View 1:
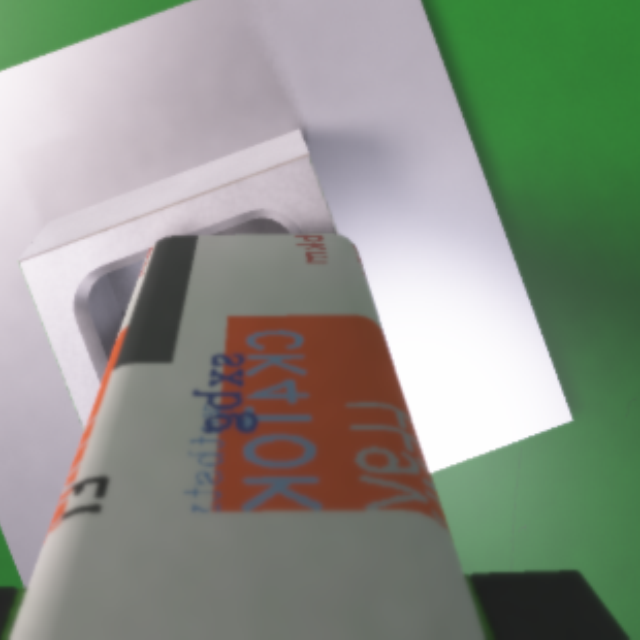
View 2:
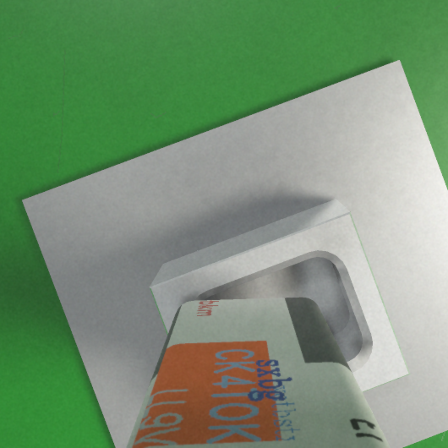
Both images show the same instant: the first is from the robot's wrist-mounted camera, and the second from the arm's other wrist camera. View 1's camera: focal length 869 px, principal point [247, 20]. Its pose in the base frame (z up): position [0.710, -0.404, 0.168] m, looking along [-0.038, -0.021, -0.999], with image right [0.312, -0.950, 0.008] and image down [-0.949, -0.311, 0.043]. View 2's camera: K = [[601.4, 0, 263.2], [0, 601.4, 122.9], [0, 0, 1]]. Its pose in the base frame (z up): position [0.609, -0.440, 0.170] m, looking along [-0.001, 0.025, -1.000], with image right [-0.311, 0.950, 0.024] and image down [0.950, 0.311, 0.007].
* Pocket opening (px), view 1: [207, 325]
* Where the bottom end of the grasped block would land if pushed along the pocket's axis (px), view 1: [253, 302]
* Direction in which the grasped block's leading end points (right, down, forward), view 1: [0.01, -0.09, 1.00]
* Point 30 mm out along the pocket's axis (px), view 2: [289, 387]
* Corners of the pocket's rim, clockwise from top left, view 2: [189, 306], [331, 252], [370, 356], [229, 410]

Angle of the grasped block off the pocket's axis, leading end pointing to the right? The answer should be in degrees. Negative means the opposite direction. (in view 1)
1.1
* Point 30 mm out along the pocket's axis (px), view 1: [198, 415]

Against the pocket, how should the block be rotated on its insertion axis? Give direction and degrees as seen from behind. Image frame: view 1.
Anticlockwise 19.3°
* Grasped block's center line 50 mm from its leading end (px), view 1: [251, 508]

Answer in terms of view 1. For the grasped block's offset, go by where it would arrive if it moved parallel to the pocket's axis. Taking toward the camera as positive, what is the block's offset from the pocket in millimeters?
4.0 mm
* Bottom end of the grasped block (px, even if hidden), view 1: [253, 307]

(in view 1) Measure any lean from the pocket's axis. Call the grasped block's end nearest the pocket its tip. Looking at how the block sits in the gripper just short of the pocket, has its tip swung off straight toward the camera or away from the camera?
Its tip has swung 2.6° toward the camera.

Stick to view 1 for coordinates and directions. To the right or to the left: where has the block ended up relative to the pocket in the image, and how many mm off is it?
To the right, 7.5 mm

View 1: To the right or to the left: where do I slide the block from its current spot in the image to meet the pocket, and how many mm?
To the left, 7.5 mm
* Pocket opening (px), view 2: [280, 331]
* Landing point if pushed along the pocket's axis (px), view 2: [248, 347]
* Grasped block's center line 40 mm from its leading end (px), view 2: [253, 433]
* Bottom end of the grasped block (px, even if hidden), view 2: [248, 351]
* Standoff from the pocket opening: 2.5 mm
